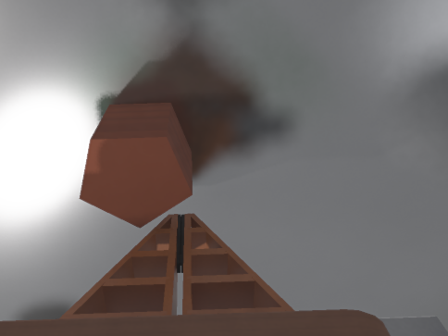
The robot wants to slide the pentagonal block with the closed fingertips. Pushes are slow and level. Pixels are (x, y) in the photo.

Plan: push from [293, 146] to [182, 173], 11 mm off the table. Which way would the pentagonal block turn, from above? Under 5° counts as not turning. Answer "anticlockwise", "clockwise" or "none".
clockwise
